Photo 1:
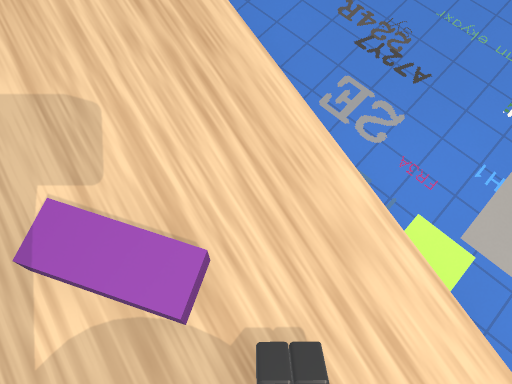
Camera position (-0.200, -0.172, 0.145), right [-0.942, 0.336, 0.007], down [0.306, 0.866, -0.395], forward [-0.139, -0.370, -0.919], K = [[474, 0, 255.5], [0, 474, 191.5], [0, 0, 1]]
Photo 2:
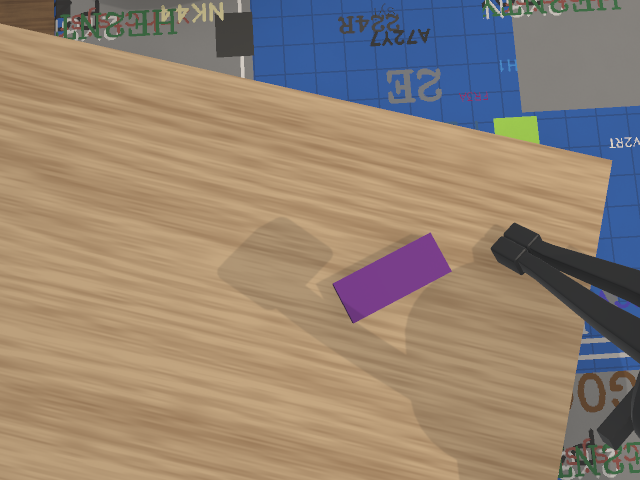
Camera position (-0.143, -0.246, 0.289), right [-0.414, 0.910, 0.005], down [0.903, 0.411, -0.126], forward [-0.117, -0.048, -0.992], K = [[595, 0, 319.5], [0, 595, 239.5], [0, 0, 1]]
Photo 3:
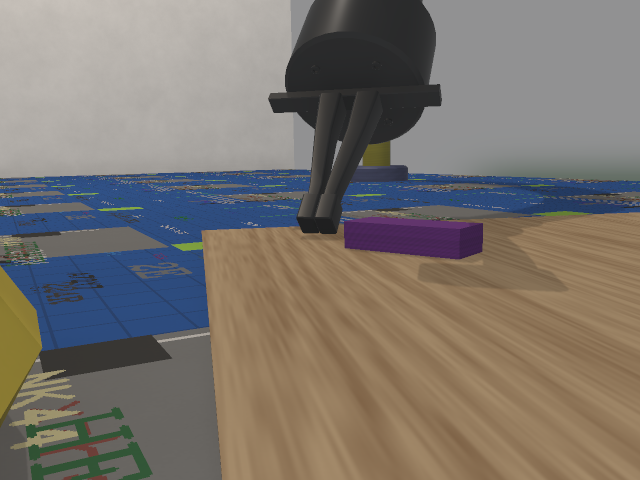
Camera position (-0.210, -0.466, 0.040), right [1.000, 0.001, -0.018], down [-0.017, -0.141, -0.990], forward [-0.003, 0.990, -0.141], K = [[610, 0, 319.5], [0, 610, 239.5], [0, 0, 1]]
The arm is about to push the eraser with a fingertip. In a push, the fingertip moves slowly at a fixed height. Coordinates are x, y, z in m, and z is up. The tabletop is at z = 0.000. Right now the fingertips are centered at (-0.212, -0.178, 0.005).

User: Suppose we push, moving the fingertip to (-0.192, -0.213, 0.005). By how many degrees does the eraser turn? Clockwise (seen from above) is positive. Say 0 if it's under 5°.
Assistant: -11
